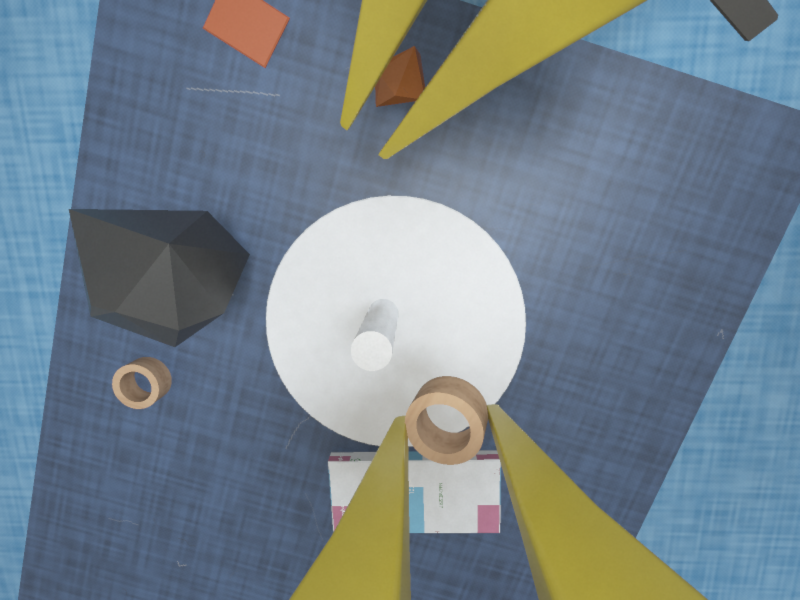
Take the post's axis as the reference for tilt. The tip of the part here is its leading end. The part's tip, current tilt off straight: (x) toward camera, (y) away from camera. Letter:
x

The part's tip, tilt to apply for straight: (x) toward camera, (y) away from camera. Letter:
y

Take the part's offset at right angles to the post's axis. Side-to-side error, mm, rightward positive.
25.1 mm

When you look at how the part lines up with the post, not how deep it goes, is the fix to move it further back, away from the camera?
No

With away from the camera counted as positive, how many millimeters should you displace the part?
-14.1 mm

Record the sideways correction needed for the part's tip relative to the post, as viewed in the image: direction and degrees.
Left, 16°

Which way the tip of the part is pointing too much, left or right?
It points too much to the right.
